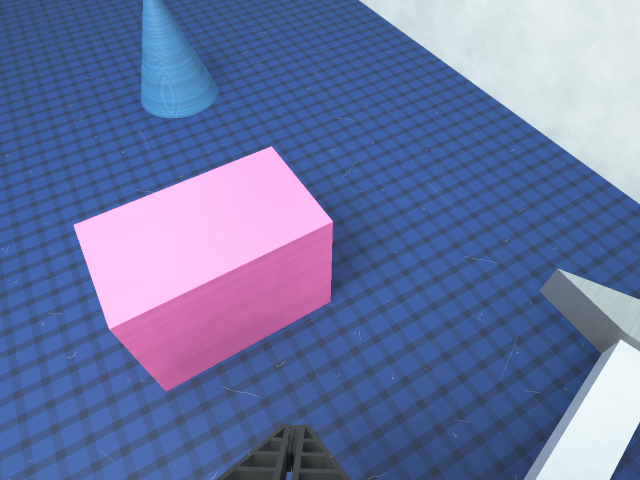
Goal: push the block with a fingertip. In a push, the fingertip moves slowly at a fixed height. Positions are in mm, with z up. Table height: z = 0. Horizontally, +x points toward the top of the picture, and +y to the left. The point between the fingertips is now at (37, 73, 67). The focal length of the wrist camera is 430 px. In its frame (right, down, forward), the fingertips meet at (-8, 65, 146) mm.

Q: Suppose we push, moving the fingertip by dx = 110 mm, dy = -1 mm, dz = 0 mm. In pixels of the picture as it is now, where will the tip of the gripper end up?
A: (305, 193)

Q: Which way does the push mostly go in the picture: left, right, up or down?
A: up

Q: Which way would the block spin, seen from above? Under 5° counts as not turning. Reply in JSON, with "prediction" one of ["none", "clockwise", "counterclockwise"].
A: {"prediction": "counterclockwise"}
